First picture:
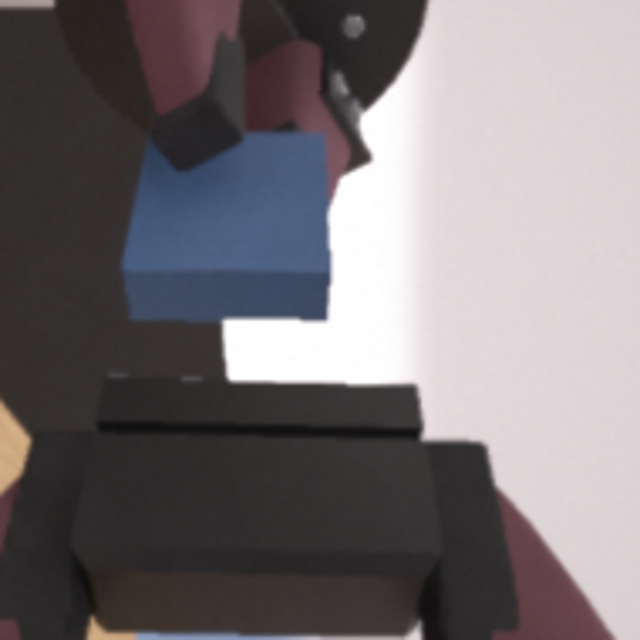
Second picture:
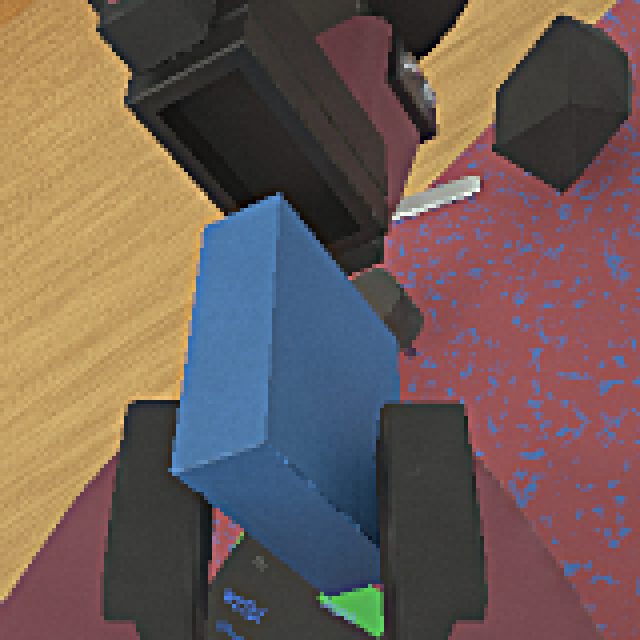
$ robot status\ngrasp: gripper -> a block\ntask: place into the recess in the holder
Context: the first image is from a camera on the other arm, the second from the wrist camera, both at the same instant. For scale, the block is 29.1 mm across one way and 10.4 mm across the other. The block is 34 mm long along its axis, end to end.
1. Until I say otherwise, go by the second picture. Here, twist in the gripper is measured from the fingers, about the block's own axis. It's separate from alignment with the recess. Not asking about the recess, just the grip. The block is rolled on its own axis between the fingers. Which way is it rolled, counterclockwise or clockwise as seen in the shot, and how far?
Counterclockwise, 31°

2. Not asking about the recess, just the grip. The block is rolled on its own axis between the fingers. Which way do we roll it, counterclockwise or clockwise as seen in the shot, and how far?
Clockwise, 31°

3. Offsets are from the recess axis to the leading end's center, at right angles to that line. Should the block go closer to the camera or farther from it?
Closer

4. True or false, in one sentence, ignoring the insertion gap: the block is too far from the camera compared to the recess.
True, it is too far from the camera.

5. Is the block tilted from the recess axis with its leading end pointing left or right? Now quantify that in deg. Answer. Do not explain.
0 deg
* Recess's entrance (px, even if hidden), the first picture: (260, 424)
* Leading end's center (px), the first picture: (228, 297)
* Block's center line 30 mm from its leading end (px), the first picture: (237, 170)
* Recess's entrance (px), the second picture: (265, 174)
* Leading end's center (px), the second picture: (306, 285)
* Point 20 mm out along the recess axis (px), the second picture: (257, 279)
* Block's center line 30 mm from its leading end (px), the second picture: (300, 496)
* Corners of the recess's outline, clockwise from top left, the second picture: (155, 112), (238, 67), (363, 229), (287, 262)
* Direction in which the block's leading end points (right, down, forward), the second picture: [0.01, -0.72, 0.70]
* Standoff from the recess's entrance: 18.9 mm
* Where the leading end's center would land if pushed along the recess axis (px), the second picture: (308, 186)
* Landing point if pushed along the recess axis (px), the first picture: (221, 404)
